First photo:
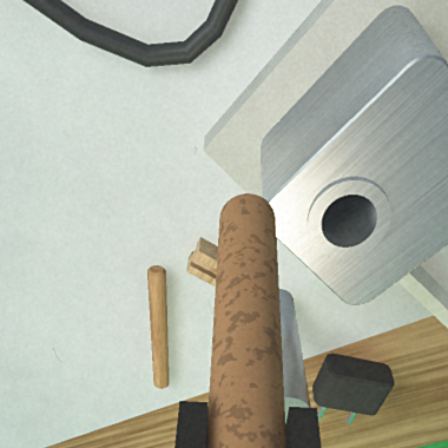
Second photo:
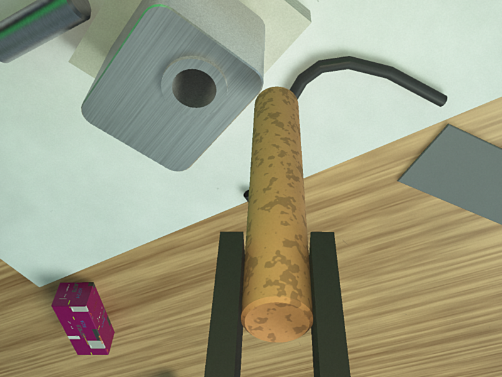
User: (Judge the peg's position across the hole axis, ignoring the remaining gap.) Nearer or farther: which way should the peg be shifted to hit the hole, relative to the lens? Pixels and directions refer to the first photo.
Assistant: Farther
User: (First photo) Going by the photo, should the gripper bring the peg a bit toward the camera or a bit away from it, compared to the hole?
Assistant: A bit away from the camera, 11.2 mm.
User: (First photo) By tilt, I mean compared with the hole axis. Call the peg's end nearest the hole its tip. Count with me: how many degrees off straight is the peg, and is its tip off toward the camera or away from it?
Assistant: 3 degrees, toward the camera.
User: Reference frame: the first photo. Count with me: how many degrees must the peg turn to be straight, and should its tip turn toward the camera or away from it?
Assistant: 3 degrees, away from the camera.
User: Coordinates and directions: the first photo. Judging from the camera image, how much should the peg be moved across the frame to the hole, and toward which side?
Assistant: 31.1 mm toward the right
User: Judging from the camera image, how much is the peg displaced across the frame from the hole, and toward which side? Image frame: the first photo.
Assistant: 31.1 mm toward the left
